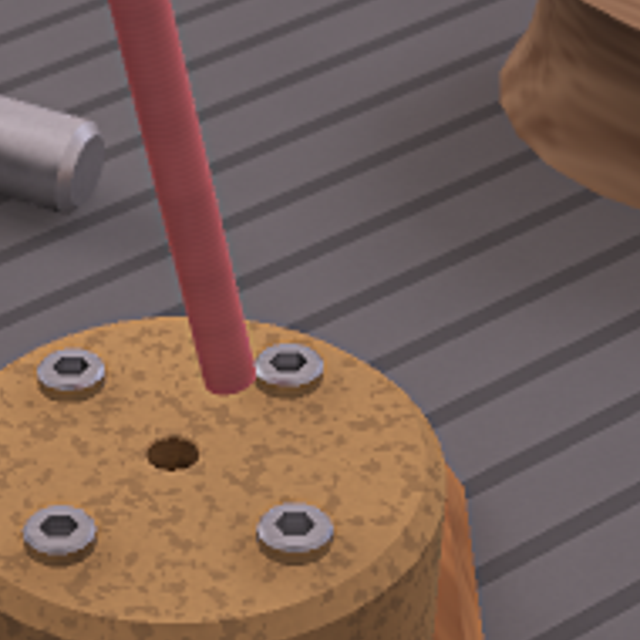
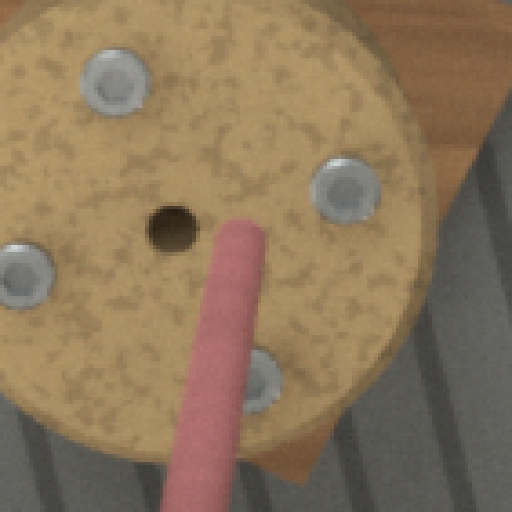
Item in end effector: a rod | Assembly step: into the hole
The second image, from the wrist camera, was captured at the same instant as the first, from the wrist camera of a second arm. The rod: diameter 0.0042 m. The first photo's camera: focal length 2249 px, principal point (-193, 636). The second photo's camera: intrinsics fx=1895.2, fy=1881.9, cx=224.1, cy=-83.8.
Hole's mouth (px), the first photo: (172, 452)
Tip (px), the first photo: (230, 378)
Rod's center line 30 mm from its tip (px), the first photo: (150, 46)
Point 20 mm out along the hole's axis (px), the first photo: (169, 253)
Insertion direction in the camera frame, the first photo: [0.12, 0.72, 0.68]
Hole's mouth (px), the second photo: (173, 230)
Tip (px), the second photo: (241, 241)
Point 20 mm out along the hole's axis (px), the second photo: (167, 313)
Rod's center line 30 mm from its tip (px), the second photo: (203, 460)
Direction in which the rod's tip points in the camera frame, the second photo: [0.09, -0.31, 0.95]
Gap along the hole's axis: 10.6 mm
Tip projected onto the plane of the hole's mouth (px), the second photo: (239, 202)
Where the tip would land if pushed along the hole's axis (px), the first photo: (229, 481)

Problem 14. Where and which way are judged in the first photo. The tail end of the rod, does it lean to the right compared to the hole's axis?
No

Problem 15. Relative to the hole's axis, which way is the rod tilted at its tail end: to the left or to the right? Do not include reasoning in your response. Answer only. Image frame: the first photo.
Left

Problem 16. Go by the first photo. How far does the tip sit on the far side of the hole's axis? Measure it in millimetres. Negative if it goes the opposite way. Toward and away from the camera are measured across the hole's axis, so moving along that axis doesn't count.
-4.0

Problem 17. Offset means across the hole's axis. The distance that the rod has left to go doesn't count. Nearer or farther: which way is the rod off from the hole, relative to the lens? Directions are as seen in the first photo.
Nearer

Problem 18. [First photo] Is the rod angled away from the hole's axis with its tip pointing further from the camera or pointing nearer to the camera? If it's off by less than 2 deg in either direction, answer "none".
none
